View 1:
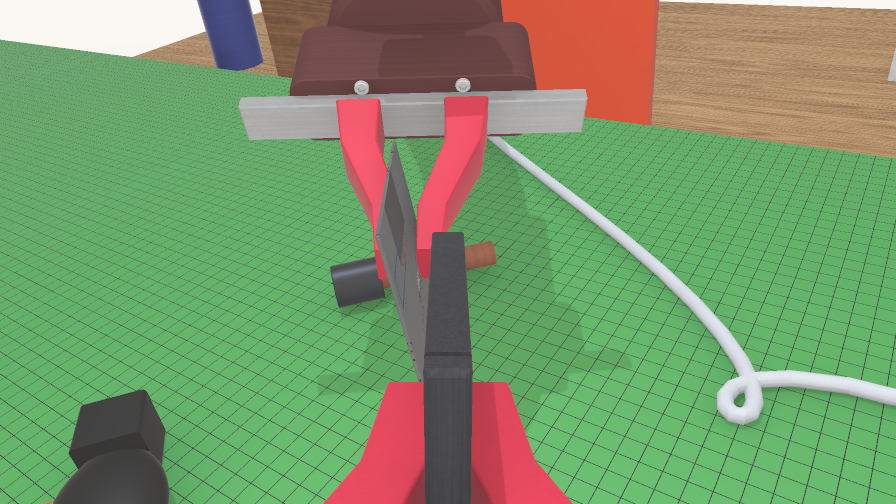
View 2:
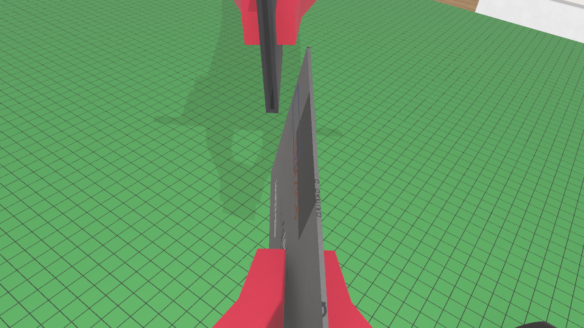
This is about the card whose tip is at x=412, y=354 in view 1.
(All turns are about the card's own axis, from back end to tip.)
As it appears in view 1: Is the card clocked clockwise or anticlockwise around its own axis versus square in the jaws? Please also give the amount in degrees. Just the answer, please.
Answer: Anticlockwise, 12 deg
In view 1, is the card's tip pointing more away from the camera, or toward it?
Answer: Toward
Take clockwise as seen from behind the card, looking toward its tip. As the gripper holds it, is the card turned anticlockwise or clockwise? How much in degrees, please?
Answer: Clockwise, 12 deg
